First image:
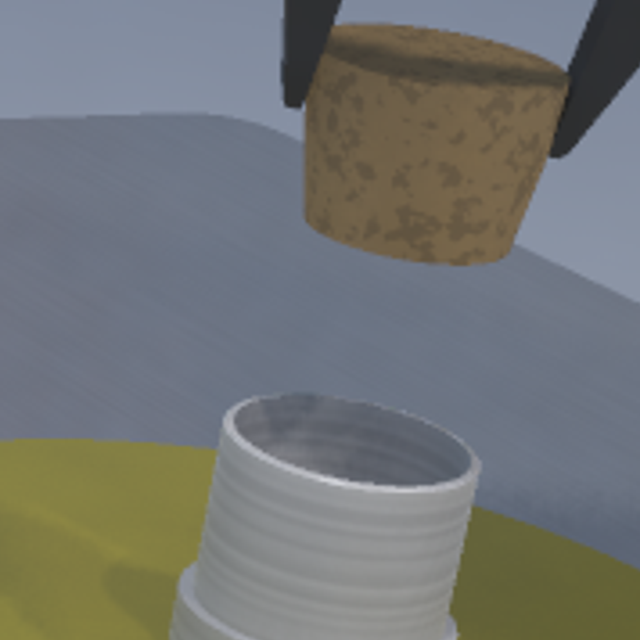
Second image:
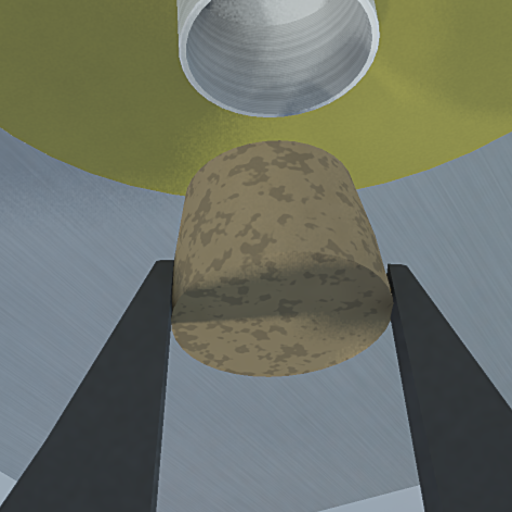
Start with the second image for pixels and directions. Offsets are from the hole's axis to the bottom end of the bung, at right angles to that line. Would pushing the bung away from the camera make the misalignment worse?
Yes
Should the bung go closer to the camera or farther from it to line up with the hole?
Closer
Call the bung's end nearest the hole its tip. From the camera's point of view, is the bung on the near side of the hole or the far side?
The far side.
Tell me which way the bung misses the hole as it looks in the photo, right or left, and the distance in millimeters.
Left, 4 millimeters
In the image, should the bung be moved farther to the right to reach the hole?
Yes
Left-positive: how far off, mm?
4 mm
